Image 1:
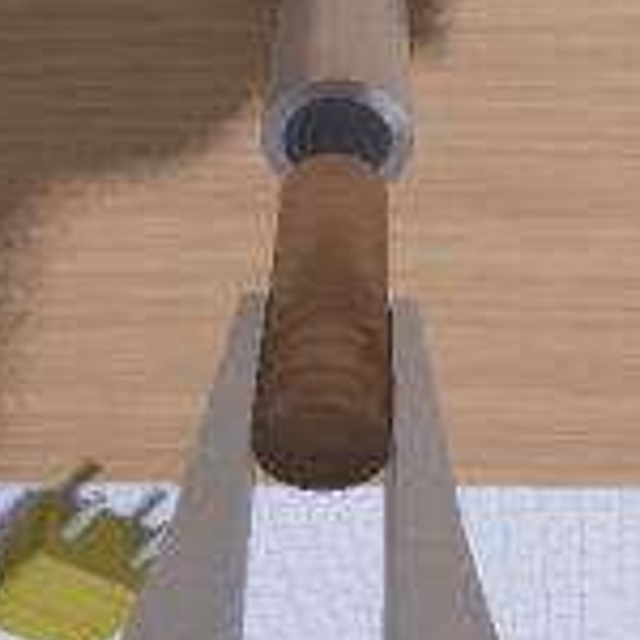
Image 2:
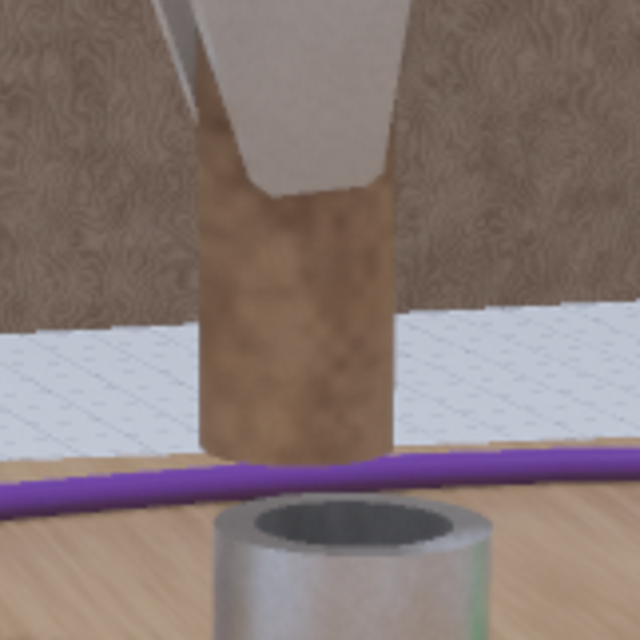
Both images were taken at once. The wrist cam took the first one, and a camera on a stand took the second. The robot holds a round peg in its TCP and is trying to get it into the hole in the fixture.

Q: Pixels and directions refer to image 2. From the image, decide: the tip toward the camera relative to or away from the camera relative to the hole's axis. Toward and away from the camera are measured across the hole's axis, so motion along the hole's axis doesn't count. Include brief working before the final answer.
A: Image 2: tip at (297, 445), hole at (353, 523)
Image 1: tip at (334, 195), hole at (337, 141)
Let g be the gap along the axis, d the offset away from image 2's camera, and s the offset to the right in image 2
s ≈ -4.5 mm
In image 2 it looks 6.0 mm out along the axis: 0.97 g + 0.23 d = 6.0
In image 1 it looks -0.1 mm across the axis (right is positive): -0.97 d + 0.22 s = -0.1
Solving: g = 6.4 mm, d = -0.9 mm
Final answer: toward
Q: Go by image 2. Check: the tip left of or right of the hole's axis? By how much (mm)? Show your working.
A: Tip at (297, 445), hole at (353, 523)
Gap along the axis ≈ 6.4 mm
Pushed straight in, it lands at (296, 525)
Its miss has a component of 57.8 px left
Scale that way ≈ 12.76 px/mm
Offset = 57.8 / 12.76 = 4.5 mm
Final answer: 4.5 mm left
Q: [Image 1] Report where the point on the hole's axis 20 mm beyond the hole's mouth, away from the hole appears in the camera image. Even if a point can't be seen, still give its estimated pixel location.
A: (332, 237)
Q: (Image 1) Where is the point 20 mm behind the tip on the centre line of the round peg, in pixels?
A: (328, 301)
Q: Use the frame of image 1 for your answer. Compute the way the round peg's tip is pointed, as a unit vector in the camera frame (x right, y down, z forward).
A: [0.00, -0.55, 0.84]
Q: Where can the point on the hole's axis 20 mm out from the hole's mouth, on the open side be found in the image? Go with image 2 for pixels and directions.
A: (358, 273)
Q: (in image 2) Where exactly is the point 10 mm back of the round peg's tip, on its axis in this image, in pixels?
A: (296, 319)
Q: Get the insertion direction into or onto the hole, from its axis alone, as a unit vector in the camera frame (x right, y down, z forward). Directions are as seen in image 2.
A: [-0.04, 0.96, 0.27]
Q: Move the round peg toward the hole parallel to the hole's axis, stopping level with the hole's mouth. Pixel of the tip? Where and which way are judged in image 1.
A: (335, 166)
